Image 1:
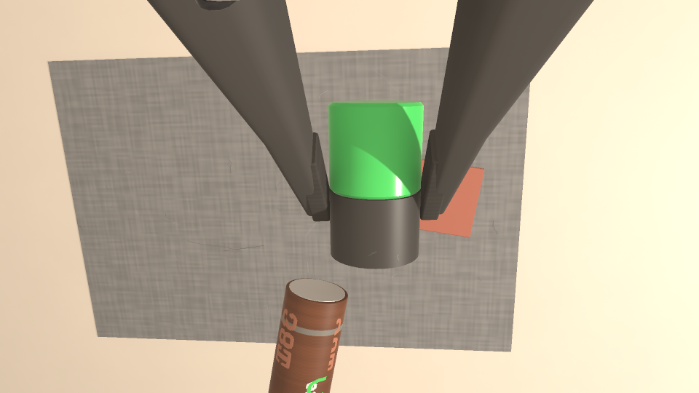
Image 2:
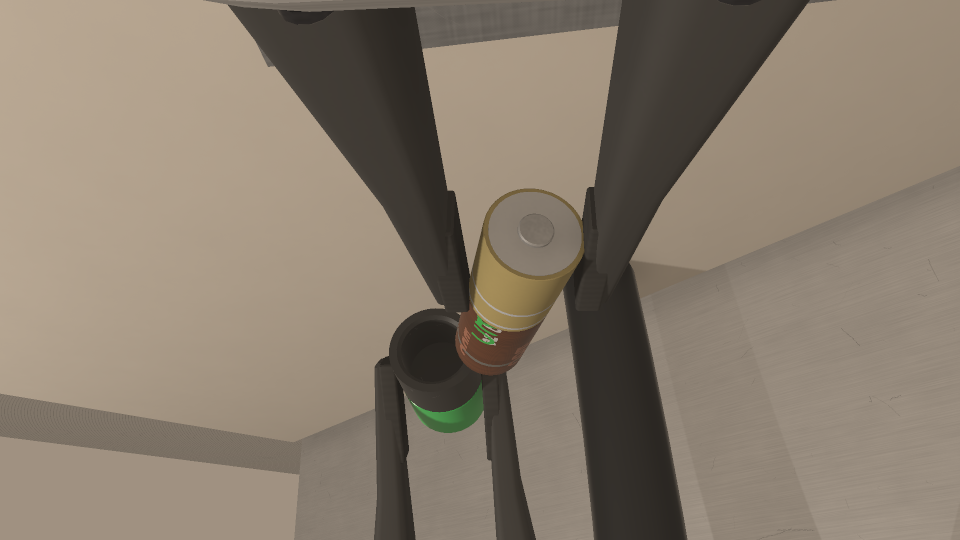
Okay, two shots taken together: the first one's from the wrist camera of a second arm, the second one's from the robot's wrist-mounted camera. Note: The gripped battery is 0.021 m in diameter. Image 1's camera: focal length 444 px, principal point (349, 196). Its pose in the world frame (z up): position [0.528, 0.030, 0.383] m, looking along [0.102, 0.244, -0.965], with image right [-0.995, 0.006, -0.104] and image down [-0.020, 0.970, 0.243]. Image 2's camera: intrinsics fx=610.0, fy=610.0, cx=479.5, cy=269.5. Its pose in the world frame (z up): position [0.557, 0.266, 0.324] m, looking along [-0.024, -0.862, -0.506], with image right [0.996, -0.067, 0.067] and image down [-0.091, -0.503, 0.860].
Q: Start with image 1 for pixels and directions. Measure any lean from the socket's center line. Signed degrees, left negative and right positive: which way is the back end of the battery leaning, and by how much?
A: -11°
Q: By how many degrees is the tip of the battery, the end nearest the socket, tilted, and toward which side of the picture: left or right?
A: 11° to the right
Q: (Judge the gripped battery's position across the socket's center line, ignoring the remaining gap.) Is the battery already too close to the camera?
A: Yes
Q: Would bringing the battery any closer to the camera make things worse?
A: Yes
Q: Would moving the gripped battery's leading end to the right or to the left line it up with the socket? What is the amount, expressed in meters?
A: right, 0.0190 m
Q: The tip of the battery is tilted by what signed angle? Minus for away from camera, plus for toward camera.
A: -5°
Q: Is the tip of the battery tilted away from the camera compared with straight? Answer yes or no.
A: yes
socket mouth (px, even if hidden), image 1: (374, 251)
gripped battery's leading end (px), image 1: (317, 289)
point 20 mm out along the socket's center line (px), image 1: (373, 306)
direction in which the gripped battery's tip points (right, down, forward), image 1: [0.18, -0.97, -0.15]
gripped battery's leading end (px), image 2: (489, 341)
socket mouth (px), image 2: (433, 348)
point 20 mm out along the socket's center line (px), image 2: (424, 322)
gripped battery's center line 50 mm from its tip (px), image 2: (518, 273)
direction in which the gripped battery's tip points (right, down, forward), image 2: [-0.12, 0.42, 0.90]
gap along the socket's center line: 0.0123 m
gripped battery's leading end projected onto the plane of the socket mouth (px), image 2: (491, 356)
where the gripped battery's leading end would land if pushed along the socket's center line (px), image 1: (316, 254)
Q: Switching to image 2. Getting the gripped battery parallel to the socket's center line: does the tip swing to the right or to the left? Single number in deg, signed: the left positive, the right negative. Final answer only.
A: -9
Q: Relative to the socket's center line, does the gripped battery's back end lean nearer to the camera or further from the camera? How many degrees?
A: nearer, 8°
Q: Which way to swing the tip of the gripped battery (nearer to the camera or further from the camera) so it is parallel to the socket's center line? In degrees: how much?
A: nearer, 8°
